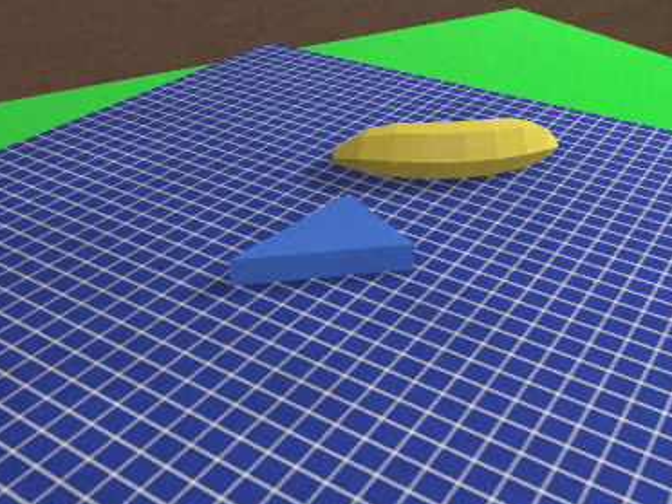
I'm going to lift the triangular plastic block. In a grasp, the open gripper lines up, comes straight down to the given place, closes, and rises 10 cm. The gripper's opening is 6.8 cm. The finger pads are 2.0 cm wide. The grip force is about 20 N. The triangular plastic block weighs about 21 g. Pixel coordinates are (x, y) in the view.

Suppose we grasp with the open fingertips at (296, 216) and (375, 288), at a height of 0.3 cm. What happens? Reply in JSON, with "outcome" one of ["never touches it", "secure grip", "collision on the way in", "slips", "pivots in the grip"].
{"outcome": "secure grip"}
